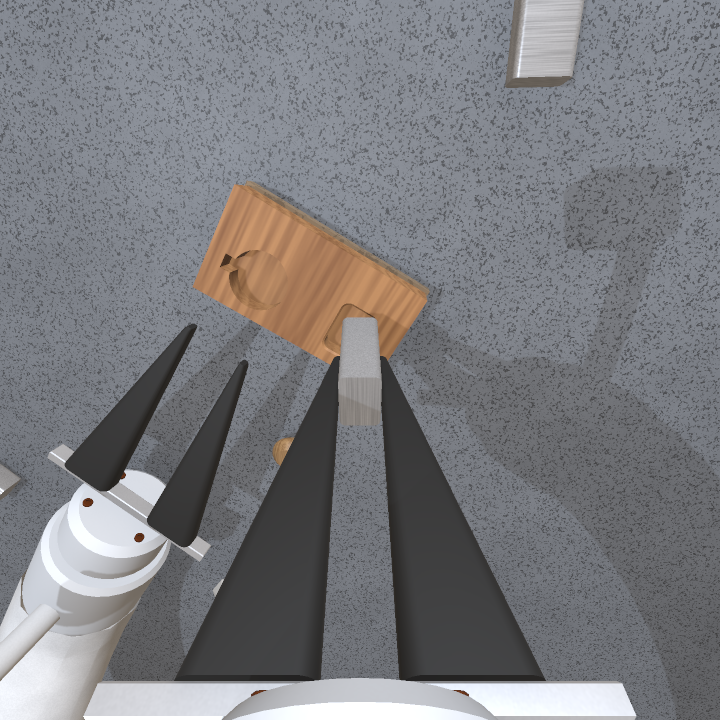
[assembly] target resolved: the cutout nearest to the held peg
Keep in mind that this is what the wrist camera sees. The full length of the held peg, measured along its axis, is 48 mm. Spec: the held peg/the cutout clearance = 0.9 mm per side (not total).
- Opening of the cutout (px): [349, 333]
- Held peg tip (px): [359, 339]
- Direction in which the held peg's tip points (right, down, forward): [0.00, -0.56, 0.83]
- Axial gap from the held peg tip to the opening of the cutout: 8 mm
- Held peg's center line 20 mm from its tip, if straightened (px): [356, 353]
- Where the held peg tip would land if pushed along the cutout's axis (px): [361, 334]

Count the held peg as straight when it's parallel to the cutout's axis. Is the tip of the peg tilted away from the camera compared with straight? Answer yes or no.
no

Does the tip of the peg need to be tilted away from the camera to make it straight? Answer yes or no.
yes

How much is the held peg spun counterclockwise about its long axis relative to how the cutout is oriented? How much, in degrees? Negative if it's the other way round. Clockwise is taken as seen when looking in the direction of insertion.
29

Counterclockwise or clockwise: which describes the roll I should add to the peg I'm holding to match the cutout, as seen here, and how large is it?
Clockwise, 29°.

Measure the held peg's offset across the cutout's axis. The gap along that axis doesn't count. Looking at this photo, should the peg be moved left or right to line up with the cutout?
It should be moved left.

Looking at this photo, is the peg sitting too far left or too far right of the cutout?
It's sitting too far right.

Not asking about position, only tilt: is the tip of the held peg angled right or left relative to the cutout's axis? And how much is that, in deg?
9° left
